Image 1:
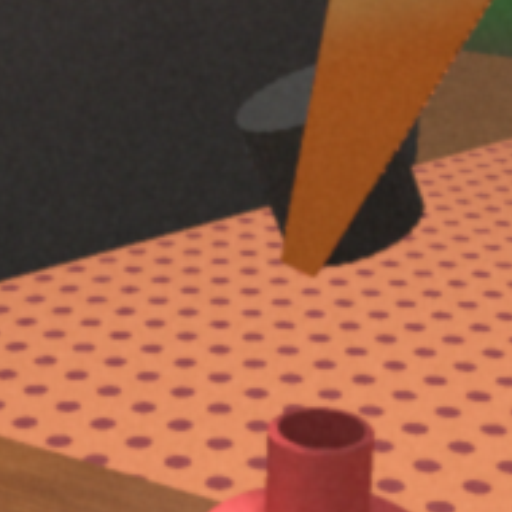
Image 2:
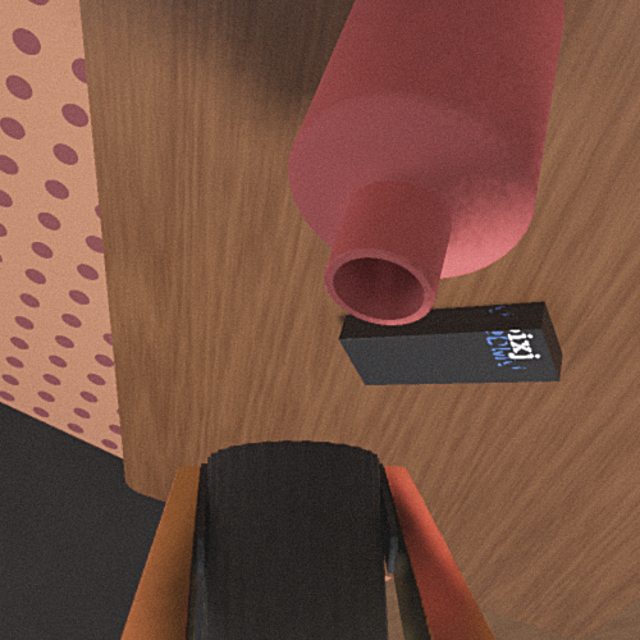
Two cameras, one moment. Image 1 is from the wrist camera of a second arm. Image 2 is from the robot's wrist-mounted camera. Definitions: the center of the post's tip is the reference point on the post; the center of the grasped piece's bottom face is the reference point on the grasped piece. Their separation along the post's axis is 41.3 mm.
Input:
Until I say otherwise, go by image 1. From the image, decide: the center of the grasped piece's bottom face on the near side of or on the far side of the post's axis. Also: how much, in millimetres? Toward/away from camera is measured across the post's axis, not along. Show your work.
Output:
Image 1: leading end at (355, 227), post at (321, 428)
Image 2: leading end at (292, 460), post at (378, 289)
Let g be the gap along the axis, d the offset away from image 1's camera, and s the offset to the right in image 1
s ≈ 4.6 mm
In image 1 it looks 38.7 mm out along the axis: 0.9 g + 0.44 d = 38.7
In image 2 it looks -5.4 mm across the axis (right is positive): -0.92 d - 0.39 s = -5.4
Solving: g = 41.1 mm, d = 3.9 mm
Answer: 3.9 mm to the far side
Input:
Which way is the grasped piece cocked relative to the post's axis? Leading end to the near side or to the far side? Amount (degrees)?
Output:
11 degrees to the far side
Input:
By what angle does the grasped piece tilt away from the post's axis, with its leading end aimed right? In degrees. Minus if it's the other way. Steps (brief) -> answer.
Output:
Leading end at (355, 227)
20 mm back along its center line: (321, 135)
If it were straight, that would be at (361, 123)
The difference has a component of 38.9 px left
At about 5.46 px/mm, that's 38.9 / 5.46 = 7.1 mm
Its tail end leans asin(7.1 / 20) = 21° that way, so its leading end points right
Answer: 21
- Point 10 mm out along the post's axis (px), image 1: (323, 383)
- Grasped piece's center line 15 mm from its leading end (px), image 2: (294, 557)
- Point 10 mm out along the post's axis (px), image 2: (366, 330)
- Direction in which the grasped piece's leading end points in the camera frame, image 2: [0.01, -0.92, 0.39]
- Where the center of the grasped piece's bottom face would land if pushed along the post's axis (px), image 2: (352, 273)
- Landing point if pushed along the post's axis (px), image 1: (344, 421)
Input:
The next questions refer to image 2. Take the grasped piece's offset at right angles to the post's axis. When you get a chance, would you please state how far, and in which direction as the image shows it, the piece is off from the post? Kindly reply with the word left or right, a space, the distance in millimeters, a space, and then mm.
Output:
left 5.4 mm
